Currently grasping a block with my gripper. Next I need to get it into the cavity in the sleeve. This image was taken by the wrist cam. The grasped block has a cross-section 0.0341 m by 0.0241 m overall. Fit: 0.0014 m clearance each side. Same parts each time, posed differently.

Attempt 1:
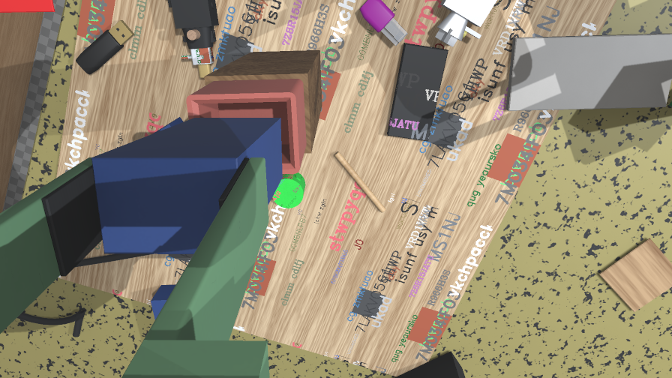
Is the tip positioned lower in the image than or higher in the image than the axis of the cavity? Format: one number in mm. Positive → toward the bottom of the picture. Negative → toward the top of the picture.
2

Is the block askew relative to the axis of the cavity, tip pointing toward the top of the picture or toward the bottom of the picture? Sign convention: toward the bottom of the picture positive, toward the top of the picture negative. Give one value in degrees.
6.1

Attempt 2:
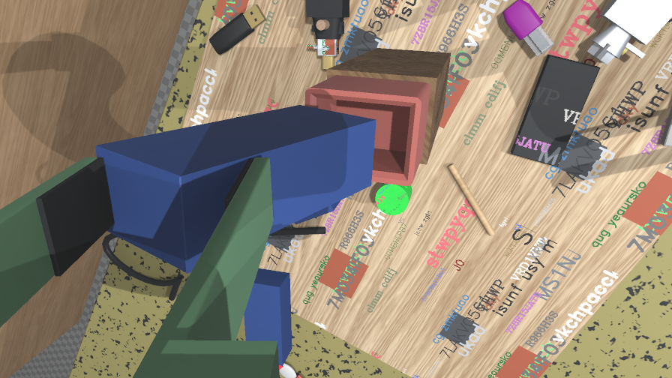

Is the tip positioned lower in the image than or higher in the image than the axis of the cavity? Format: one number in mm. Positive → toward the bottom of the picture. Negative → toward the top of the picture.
0

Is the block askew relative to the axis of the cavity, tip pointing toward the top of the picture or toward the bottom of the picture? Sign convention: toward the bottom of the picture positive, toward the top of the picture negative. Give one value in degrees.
1.5

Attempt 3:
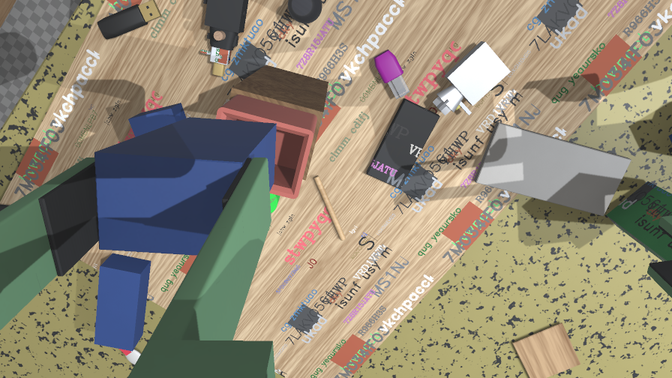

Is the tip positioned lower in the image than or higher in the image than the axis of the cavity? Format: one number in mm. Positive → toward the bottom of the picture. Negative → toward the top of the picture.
-10

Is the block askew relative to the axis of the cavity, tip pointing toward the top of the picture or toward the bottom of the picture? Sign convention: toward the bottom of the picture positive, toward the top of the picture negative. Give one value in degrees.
5.6
